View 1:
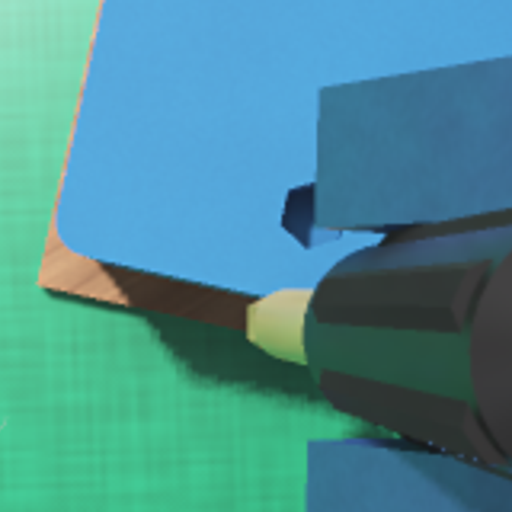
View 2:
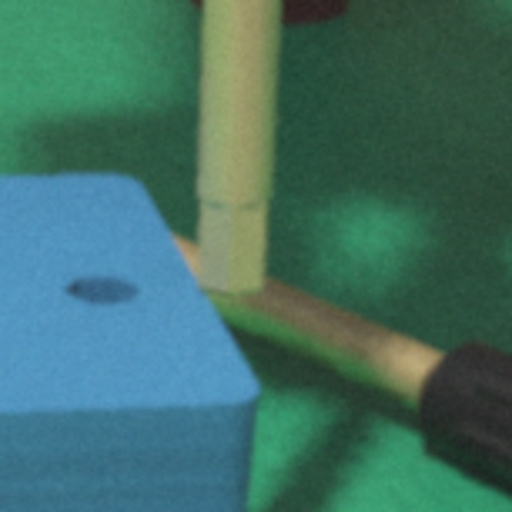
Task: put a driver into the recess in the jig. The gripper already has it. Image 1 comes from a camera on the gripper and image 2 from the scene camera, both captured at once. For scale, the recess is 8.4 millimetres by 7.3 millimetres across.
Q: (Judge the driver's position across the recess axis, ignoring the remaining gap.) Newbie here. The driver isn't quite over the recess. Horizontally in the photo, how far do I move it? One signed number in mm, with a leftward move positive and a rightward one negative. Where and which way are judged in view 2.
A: +13.5 mm
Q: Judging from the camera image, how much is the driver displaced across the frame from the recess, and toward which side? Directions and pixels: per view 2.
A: 13.5 mm toward the right
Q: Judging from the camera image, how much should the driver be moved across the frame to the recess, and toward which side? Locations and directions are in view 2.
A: 13.5 mm toward the left
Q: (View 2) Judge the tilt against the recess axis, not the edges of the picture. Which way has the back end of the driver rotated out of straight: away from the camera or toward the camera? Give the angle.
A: Away from the camera, 7°
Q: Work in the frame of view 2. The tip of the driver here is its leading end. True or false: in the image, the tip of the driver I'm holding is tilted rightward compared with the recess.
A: True
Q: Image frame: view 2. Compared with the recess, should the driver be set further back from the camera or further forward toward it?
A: Further forward
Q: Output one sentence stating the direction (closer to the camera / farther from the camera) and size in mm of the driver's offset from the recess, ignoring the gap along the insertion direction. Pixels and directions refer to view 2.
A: The driver is 1.6 mm farther from the camera.
